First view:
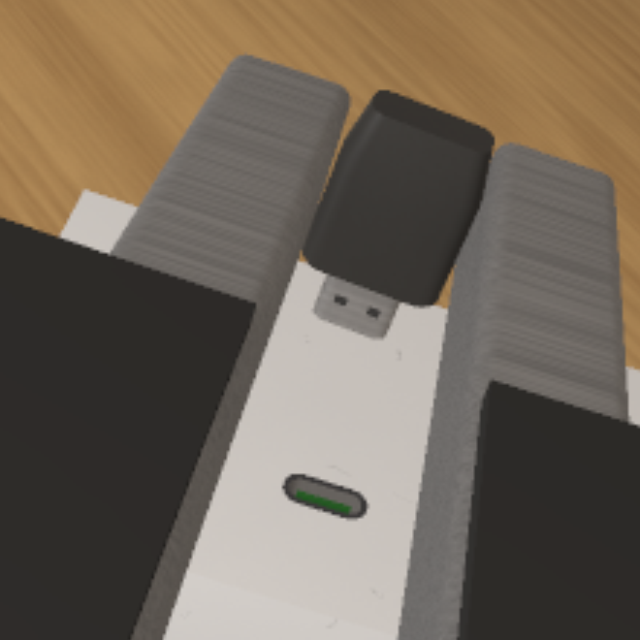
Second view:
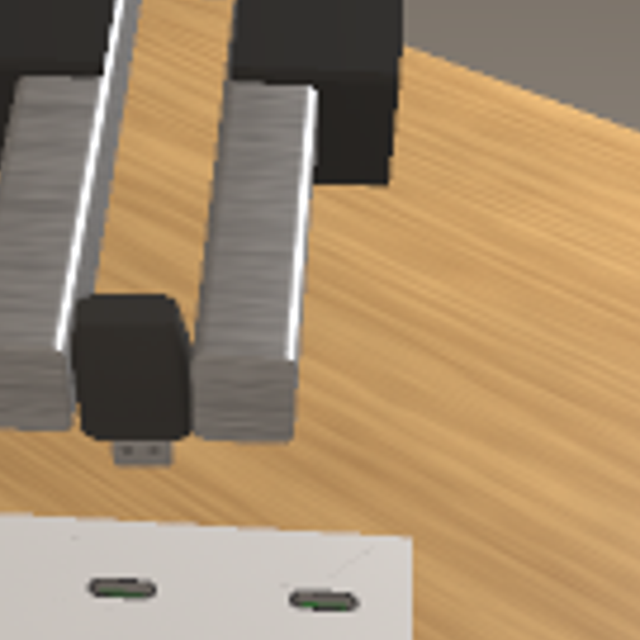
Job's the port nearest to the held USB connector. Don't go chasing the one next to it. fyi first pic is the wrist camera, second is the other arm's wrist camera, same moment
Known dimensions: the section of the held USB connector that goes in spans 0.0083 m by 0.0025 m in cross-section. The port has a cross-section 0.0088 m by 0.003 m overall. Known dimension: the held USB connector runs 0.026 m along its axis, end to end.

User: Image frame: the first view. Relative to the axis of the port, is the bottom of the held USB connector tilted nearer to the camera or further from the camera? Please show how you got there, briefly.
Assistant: If it were straight, the held USB connector would be seen about 46° from end-on
It's seen about 56° from end-on
Its top leans 56 - 46 = 10° further from the camera, so its bottom points nearer to the camera
Answer: nearer

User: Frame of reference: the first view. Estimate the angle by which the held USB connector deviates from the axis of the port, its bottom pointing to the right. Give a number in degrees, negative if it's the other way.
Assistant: -3

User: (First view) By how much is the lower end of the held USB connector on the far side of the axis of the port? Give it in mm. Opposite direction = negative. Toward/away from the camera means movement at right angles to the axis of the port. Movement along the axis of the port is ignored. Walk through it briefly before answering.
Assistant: The first view: bottom at [348, 324], port at [325, 496]
The second view: bottom at [143, 461], port at [122, 588]
Let g be the gap along the axis, d the offset away from the first view's camera, and s the offset to the right in the first view
s ≈ -4.0 mm
In the first view it looks 18.1 mm out along the axis: 0.63 g + 0.77 d + 0.01 s = 18.1
In the second view it looks 17.0 mm out along the axis: 0.77 g - 0.63 d + 0.12 s = 17.0
Solving: g = 25.1 mm, d = 3.0 mm
Answer: 3.0

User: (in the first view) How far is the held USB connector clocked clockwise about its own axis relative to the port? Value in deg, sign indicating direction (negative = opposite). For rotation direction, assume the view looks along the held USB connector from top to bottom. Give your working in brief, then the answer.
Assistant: Across its bottom, its midline runs from [312, 310] to [384, 337]
Matched to the port, that would run from [312, 310] to [384, 337]
So it's rolled about 0°
Answer: 0

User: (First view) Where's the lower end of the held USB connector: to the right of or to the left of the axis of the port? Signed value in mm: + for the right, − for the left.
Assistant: -4.0
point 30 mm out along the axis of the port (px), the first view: [389, 323]
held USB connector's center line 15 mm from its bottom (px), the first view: [395, 211]
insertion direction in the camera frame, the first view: [-0.31, 0.73, 0.61]
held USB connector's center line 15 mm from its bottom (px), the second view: [133, 378]
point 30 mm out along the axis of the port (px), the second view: [117, 416]
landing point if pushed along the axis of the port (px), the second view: [145, 603]
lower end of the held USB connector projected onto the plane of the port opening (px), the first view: [299, 467]
